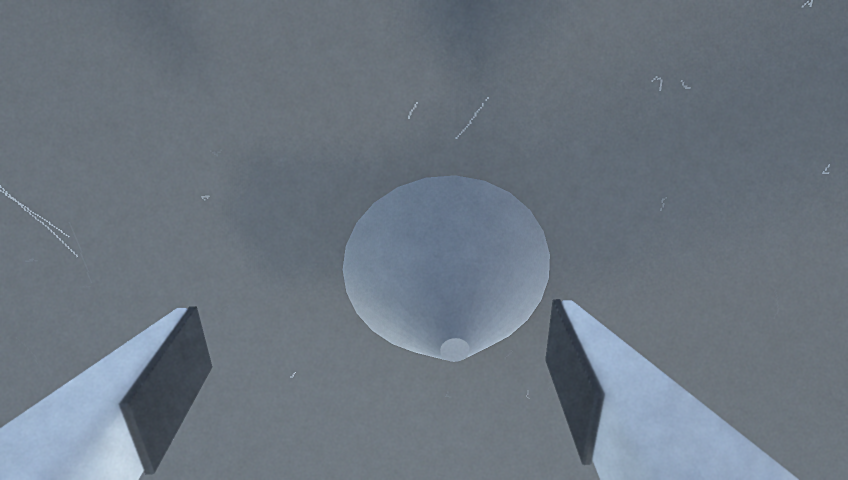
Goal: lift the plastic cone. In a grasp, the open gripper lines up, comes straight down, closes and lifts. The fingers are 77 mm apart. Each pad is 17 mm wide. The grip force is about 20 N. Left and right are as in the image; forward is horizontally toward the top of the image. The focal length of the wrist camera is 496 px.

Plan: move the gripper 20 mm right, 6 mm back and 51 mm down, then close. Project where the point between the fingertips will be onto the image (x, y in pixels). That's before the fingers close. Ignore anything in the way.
[450, 251]

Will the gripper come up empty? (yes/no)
yes

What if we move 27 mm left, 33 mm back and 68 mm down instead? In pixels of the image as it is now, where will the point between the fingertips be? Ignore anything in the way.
[322, 293]

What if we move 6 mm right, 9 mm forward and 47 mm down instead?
[408, 213]

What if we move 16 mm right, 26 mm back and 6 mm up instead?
[446, 438]
